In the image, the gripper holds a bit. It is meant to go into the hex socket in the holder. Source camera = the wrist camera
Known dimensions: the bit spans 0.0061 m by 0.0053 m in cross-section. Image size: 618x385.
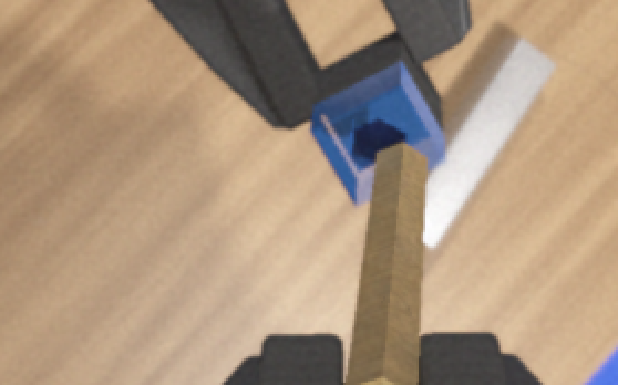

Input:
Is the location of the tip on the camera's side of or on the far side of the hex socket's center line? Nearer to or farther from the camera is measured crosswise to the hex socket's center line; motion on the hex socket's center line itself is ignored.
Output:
camera's side
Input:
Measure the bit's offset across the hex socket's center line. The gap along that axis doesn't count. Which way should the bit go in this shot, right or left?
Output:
It should go left.
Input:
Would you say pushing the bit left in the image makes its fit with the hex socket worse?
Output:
No
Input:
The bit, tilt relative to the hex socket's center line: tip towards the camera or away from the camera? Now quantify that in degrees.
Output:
towards, 1.1°
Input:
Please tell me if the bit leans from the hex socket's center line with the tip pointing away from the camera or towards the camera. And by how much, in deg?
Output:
towards, 1.1°
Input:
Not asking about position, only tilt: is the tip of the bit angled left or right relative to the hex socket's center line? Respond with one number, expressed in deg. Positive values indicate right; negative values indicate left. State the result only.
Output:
2.0
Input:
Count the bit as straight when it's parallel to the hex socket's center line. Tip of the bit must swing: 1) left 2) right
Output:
1
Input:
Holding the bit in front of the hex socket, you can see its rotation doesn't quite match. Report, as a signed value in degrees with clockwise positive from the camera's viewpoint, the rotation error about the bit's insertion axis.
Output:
+4.4 degrees
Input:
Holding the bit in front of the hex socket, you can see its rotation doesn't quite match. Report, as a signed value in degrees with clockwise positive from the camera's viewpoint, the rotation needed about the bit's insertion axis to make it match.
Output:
-4.4 degrees
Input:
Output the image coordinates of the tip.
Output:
(401, 167)
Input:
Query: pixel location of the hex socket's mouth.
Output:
(377, 148)
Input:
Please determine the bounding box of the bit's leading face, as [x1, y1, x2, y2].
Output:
[374, 141, 427, 192]
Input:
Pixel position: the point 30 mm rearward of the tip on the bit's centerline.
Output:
(387, 319)
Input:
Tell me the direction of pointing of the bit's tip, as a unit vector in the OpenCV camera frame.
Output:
[0.08, -0.30, 0.95]
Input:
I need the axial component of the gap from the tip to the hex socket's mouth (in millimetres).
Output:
9.1 mm
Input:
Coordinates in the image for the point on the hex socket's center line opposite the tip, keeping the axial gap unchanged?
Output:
(376, 181)
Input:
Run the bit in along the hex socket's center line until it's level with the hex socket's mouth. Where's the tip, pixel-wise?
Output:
(401, 134)
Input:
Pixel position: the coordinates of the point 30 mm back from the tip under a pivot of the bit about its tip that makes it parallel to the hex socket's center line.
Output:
(400, 313)
